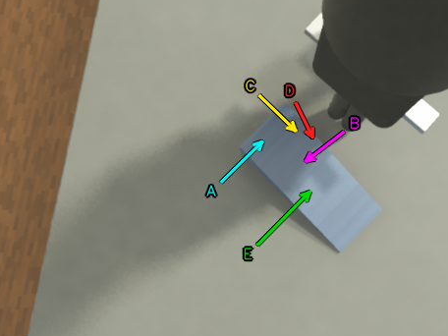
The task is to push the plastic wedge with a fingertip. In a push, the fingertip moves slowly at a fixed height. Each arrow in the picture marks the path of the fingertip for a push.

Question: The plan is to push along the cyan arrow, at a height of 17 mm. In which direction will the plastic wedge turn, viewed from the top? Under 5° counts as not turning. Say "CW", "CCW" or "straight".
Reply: CW
